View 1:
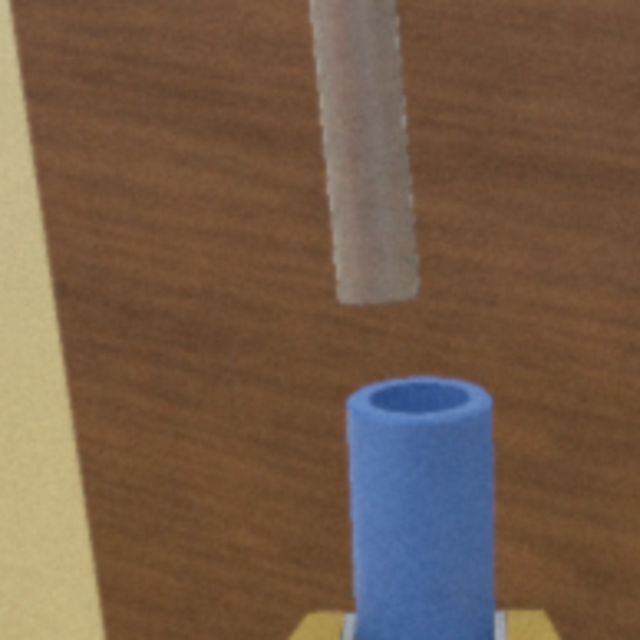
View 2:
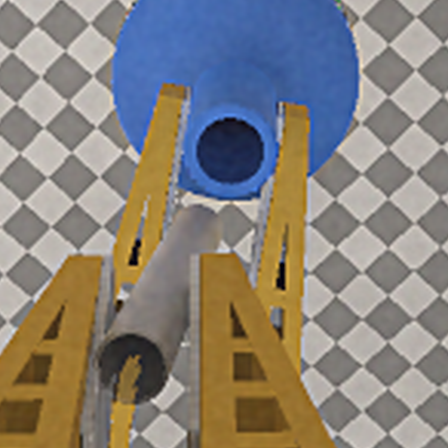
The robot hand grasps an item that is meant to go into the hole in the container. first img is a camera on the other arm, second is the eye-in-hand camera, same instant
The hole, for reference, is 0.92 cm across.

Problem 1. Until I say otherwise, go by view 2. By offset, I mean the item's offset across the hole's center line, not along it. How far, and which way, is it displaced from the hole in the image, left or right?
4 mm left

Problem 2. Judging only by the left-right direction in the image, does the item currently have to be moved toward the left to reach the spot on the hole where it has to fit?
No

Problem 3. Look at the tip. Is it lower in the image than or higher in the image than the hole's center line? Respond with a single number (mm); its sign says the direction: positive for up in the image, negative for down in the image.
-8

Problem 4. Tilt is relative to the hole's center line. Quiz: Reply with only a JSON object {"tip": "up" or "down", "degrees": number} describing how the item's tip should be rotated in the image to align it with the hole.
{"tip": "up", "degrees": 7}

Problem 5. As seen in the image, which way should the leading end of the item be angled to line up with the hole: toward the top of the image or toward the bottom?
top

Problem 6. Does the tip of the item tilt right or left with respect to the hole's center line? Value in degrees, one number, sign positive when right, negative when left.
2

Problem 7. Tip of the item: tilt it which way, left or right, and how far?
2° to the left

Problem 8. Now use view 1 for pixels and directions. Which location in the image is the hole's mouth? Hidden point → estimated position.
[419, 397]

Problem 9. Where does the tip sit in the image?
[379, 297]

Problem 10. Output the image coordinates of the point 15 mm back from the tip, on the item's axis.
[362, 112]

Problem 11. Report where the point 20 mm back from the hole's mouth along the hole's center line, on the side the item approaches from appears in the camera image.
[413, 173]

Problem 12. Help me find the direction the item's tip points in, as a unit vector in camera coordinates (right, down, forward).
[0.08, 0.95, 0.30]

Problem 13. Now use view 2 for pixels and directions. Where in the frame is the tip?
[197, 230]

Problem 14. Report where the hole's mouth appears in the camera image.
[230, 151]

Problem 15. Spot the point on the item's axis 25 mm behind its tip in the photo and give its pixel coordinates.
[181, 264]

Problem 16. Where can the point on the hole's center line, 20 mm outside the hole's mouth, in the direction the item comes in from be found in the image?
[227, 189]

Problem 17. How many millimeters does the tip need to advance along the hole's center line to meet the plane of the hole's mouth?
11 mm

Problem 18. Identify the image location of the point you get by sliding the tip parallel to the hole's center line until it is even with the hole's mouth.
[200, 206]

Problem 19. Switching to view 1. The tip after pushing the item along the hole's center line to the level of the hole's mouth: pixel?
[384, 427]
